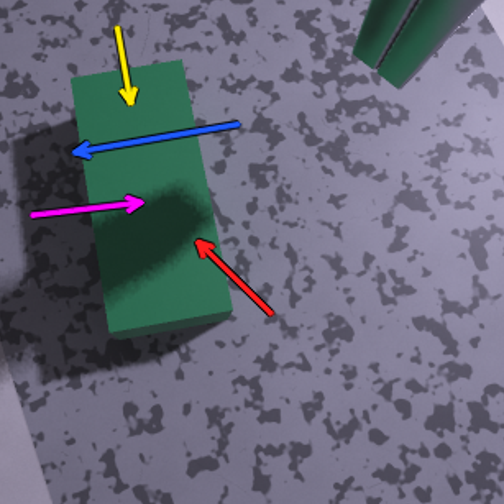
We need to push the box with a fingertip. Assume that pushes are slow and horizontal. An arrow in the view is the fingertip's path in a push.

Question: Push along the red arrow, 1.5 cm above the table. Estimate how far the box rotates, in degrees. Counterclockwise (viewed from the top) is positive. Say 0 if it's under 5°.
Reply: -20
